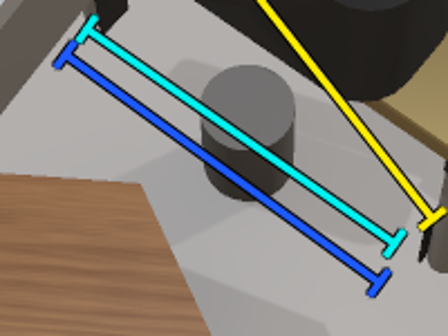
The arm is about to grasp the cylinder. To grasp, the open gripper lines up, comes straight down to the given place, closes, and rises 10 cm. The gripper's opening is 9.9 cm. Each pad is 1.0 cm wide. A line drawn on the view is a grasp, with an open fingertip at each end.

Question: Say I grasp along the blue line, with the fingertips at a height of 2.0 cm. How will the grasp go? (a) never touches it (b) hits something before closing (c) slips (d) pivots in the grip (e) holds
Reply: c
